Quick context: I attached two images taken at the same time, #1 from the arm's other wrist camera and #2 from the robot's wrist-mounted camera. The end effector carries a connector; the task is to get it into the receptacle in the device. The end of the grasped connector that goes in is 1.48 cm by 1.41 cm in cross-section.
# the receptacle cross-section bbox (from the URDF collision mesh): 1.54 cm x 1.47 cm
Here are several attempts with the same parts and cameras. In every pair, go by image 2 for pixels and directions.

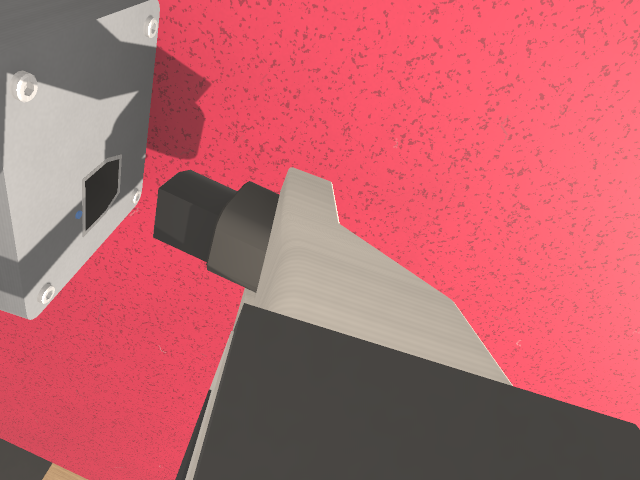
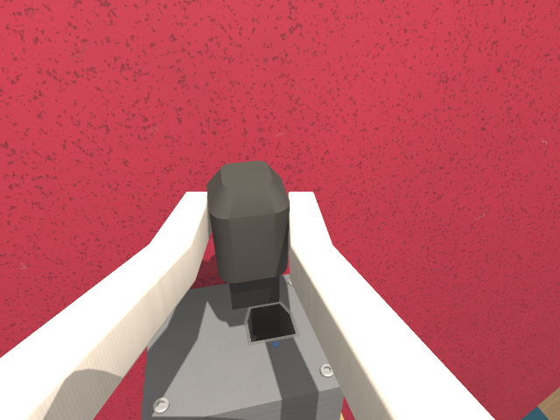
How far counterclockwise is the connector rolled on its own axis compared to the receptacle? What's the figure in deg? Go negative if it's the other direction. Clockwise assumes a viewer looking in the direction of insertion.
-1

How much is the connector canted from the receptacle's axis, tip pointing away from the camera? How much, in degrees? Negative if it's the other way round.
8

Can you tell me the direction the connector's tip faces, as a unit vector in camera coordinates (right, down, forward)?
[-0.01, 0.77, 0.63]

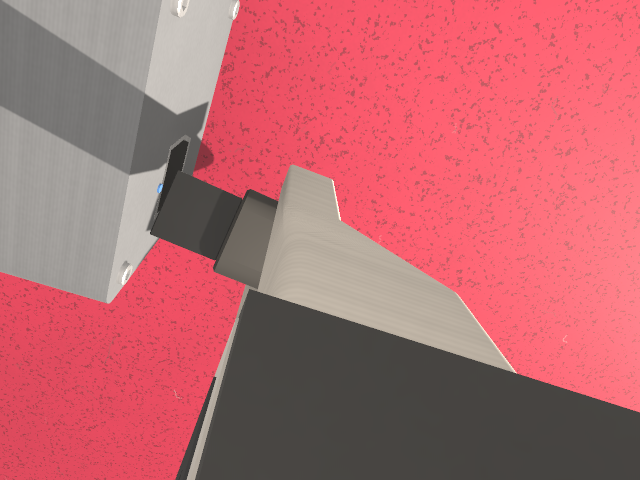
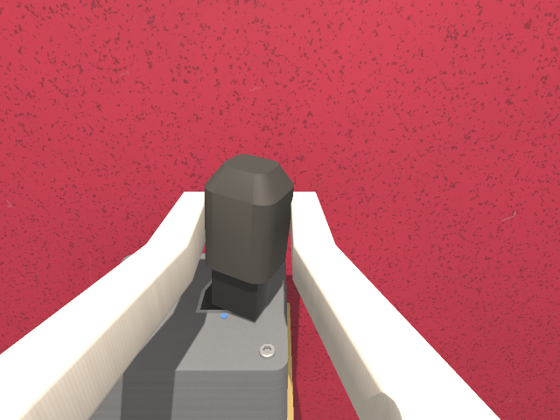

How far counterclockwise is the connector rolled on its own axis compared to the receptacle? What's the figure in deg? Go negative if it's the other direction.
-24

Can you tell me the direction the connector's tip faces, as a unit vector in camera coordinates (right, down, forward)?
[-0.09, 0.88, 0.46]

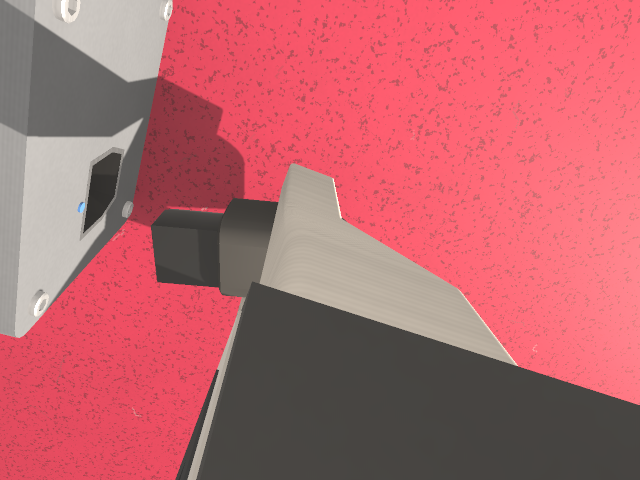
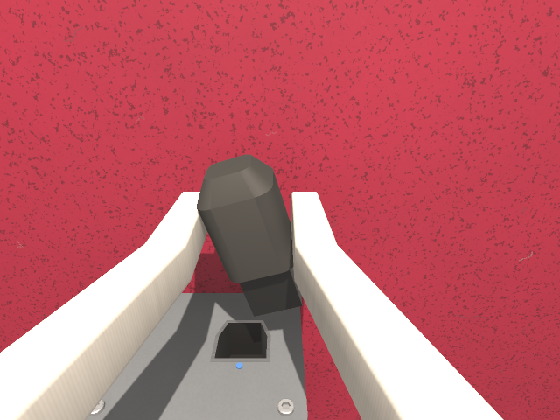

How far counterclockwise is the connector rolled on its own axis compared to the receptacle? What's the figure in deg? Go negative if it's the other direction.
0

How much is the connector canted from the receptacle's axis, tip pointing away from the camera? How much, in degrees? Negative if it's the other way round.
1

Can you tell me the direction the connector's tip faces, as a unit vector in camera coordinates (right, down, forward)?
[0.28, 0.84, 0.46]

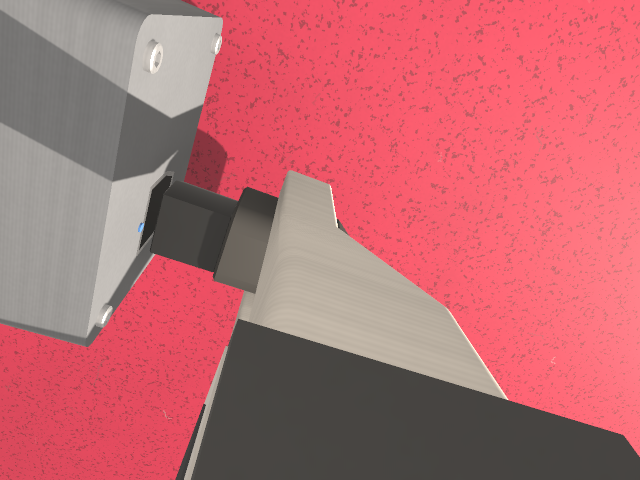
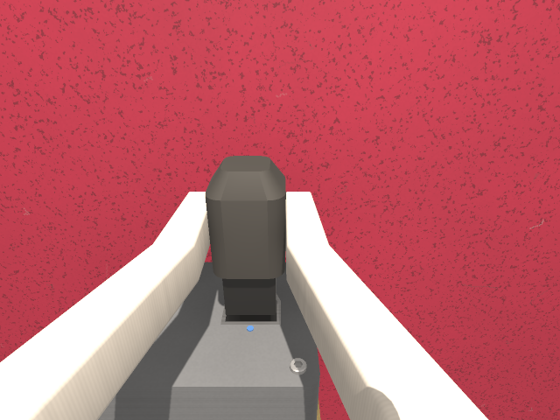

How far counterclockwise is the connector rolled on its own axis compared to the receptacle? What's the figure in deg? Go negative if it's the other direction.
0

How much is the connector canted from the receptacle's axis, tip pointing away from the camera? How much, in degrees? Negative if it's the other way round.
0

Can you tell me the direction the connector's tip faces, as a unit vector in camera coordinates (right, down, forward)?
[0.00, 0.89, 0.46]

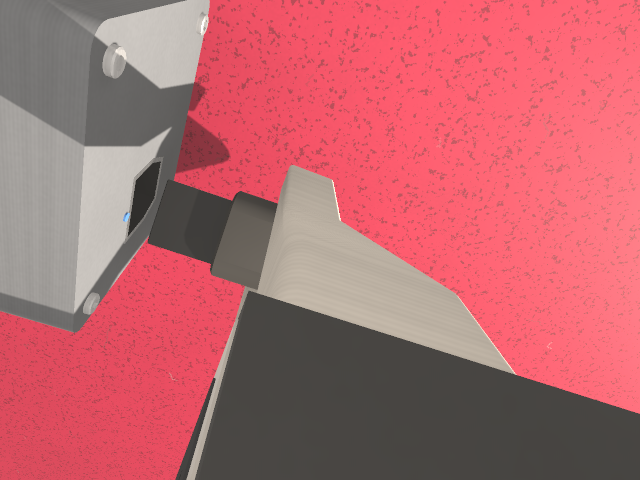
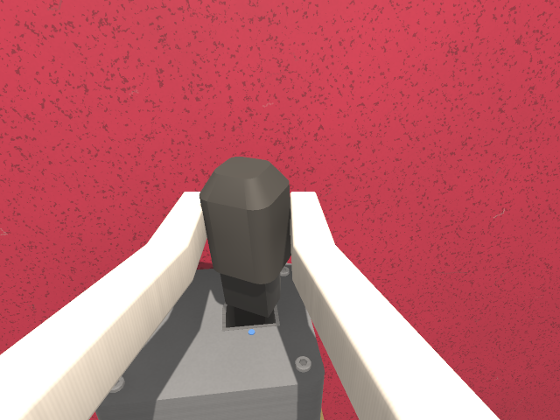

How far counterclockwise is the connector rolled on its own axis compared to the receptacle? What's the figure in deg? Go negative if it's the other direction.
-32

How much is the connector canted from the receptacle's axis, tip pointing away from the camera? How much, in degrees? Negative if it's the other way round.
3

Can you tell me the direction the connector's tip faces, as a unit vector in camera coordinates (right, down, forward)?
[0.05, 0.85, 0.53]

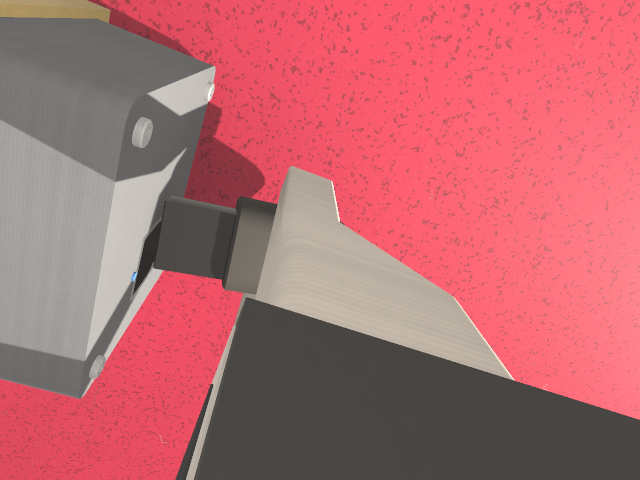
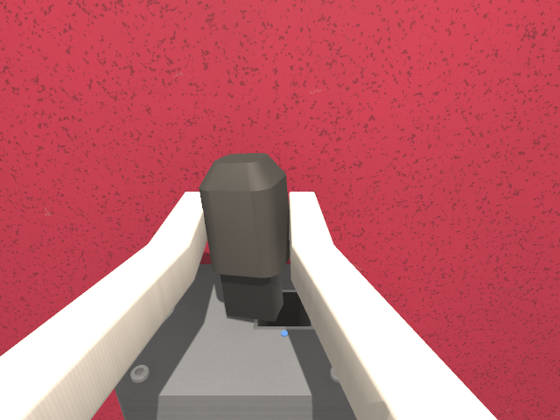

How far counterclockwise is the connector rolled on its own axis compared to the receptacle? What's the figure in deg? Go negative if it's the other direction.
-17

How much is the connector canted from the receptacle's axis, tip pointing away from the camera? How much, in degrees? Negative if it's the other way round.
-8

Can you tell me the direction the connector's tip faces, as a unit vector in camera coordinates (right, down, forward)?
[0.08, 0.94, 0.34]
